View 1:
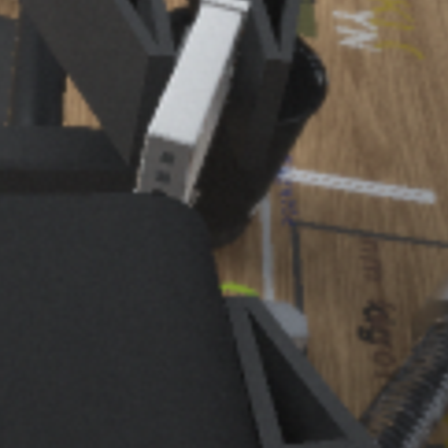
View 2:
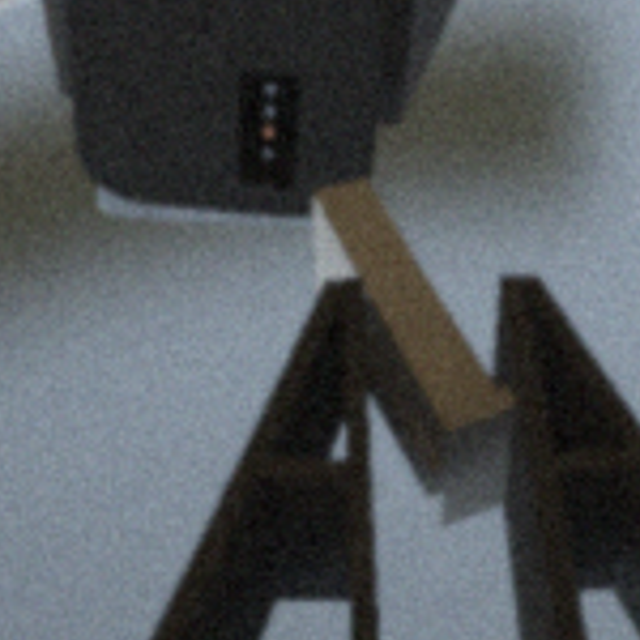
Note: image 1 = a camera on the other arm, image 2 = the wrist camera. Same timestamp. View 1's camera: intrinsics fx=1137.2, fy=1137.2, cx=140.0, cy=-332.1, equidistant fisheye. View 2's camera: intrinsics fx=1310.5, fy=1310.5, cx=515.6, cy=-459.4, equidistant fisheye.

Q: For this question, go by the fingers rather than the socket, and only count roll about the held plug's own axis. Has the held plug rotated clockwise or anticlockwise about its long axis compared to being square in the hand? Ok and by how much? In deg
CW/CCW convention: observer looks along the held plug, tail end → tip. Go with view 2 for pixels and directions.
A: 0 deg
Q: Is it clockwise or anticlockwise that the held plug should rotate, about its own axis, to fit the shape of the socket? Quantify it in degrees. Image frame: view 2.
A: clockwise, 4 deg
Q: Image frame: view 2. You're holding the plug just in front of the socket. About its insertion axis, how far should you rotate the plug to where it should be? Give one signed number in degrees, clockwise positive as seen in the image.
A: +4°
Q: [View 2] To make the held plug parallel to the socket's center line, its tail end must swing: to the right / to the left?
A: left
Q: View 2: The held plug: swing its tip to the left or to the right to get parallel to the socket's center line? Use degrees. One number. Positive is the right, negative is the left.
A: 22
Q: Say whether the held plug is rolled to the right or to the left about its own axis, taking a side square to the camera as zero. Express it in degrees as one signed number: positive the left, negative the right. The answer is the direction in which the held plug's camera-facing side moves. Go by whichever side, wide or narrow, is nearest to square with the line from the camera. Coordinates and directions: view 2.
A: -17
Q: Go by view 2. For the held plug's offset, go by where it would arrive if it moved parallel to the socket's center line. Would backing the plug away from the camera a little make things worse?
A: Yes
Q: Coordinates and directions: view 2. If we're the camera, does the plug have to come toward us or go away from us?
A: toward us
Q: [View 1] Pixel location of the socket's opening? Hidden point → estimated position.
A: [101, 275]
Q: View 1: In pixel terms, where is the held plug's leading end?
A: [161, 186]
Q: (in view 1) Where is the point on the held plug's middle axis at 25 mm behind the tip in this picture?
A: [210, 61]
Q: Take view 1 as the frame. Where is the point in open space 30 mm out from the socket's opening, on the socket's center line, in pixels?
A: [83, 101]
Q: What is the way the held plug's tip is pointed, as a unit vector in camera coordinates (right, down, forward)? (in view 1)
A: [-0.27, 0.27, -0.92]
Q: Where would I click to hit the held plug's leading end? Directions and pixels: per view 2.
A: [341, 235]
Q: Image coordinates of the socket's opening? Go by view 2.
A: [268, 132]
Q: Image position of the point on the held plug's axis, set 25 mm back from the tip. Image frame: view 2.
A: [458, 438]
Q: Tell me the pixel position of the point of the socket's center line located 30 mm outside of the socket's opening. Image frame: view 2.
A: [254, 370]
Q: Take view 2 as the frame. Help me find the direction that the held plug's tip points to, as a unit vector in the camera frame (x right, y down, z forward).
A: [-0.46, -0.31, 0.83]
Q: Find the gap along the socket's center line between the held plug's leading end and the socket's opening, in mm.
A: 10.9 mm
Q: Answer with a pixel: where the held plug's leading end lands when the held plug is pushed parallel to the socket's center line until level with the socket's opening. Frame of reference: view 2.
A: [340, 157]
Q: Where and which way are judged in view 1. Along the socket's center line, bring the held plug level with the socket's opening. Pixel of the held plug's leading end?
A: [173, 255]
